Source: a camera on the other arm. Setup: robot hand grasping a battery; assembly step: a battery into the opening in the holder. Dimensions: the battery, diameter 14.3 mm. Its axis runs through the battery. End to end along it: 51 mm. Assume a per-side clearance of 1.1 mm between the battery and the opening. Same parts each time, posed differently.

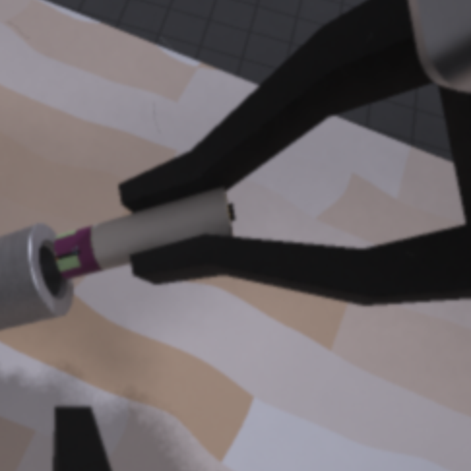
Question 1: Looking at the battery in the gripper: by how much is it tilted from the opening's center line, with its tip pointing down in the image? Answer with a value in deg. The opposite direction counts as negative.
-1

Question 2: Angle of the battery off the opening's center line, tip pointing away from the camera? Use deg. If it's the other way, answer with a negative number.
-4

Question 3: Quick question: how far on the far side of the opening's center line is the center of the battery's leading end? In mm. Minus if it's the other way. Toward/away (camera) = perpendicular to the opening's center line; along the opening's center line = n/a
2.1
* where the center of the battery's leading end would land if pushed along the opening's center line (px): [53, 260]

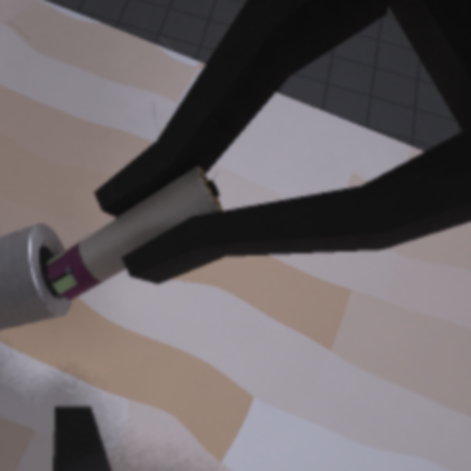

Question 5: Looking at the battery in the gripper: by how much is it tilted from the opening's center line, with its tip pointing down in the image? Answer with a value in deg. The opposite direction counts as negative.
15

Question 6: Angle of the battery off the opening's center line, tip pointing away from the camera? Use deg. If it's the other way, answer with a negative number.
1

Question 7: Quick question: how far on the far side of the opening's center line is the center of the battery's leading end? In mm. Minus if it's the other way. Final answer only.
-1.4
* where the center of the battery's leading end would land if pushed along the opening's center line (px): [54, 282]

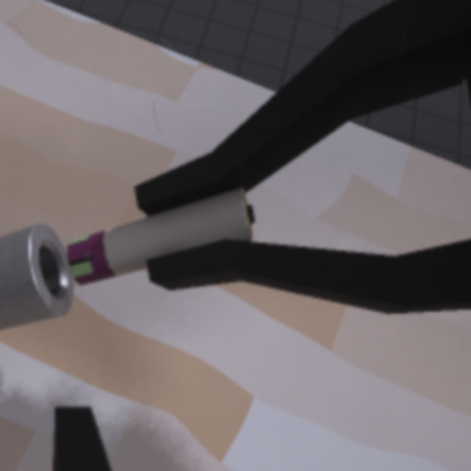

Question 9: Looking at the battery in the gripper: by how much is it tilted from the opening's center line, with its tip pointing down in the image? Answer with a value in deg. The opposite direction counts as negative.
0

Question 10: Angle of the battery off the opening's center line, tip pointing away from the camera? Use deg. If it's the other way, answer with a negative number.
0

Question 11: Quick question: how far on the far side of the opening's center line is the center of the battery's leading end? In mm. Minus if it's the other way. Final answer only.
0.0
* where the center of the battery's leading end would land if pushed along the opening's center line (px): [53, 269]

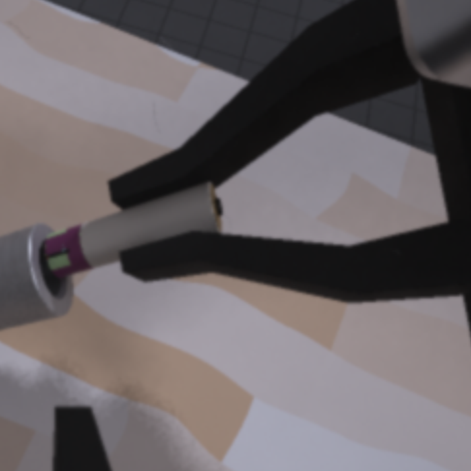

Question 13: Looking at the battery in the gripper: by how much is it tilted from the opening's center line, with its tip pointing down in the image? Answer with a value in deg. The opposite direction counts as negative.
0

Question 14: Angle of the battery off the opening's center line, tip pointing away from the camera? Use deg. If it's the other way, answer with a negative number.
1

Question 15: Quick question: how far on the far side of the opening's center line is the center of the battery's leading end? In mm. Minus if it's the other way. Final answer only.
3.3
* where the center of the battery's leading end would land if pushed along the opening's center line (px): [54, 256]

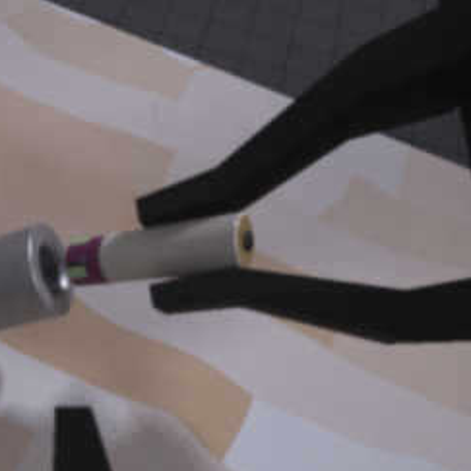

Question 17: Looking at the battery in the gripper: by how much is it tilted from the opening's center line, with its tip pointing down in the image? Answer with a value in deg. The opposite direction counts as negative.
-7

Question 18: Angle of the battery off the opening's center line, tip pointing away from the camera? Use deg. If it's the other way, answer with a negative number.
13

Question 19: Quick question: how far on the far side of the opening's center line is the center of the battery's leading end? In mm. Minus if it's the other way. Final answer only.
0.0
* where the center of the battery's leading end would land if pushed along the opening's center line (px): [53, 270]

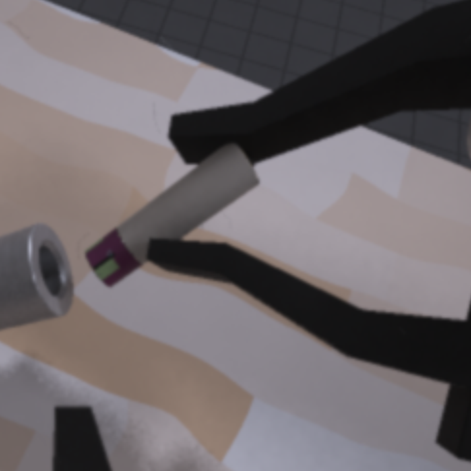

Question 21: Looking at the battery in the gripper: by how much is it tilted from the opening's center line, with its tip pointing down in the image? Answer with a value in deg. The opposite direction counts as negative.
21

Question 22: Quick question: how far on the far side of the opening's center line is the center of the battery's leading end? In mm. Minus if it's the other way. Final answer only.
4.6
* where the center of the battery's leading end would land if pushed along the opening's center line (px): [61, 279]

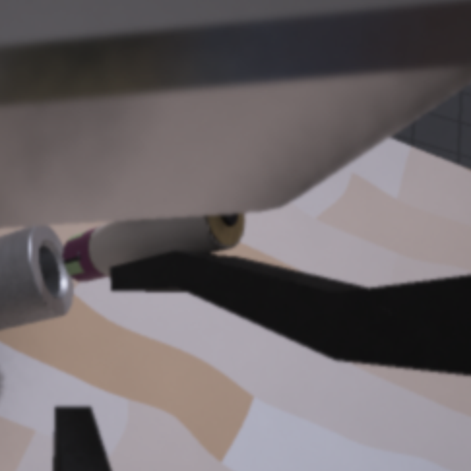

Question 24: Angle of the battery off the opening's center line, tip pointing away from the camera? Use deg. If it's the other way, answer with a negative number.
29

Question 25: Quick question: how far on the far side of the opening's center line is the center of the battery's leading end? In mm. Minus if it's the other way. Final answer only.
-4.2
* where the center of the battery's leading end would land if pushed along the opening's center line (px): [47, 268]
